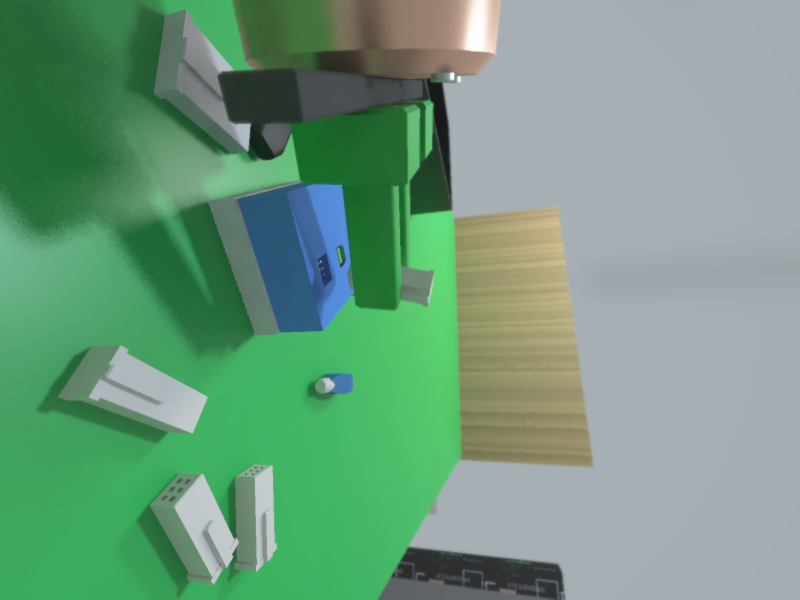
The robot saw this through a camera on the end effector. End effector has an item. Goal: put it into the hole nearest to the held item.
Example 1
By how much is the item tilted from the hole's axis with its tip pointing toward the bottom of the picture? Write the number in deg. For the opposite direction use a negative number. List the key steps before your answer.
Tip at (351, 273)
20 mm back along its center line: (405, 284)
If it were straight, that would be at (405, 269)
The difference has a component of 15.0 px toward the bottom of the picture
At about 2.87 px/mm, that's 15.0 / 2.87 = 5.2 mm
Its back end leans asin(5.2 / 20) = 15° that way, so its tip points toward the top of the picture
=> -15
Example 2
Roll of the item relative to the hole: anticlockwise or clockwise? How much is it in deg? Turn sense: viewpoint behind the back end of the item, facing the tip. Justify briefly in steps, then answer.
Across its tip, its midline runs from (347, 281) to (354, 265)
Matched to the hole, that would run from (347, 277) to (354, 269)
So it's rolled about 31° anticlockwise
=> Anticlockwise, 31°
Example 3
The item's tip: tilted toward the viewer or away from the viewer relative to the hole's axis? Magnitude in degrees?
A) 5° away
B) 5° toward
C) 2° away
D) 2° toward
B
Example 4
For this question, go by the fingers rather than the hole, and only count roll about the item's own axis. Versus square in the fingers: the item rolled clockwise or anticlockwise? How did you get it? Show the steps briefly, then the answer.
Across its tip, its midline runs from (347, 281) to (354, 265)
Square in the fingers, that would run from (347, 278) to (354, 268)
So it's rolled about 25° anticlockwise
=> Anticlockwise
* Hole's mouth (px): (325, 269)
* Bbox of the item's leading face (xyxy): [346, 256, 355, 289]
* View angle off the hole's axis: 65°
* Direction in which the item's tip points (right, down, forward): [-0.97, -0.20, 0.11]
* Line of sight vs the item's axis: 75°
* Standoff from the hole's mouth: 9.7 mm
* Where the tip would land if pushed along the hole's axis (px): (326, 275)
